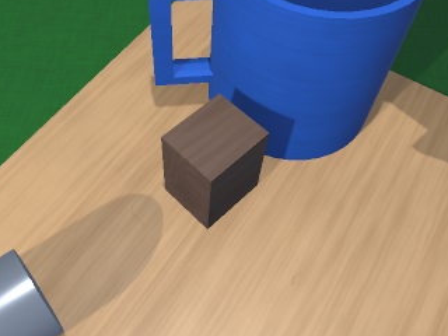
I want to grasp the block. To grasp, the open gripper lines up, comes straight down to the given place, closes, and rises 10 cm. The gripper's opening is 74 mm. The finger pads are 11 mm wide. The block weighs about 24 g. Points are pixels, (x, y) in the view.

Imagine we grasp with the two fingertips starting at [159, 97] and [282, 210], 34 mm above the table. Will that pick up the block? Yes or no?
Yes
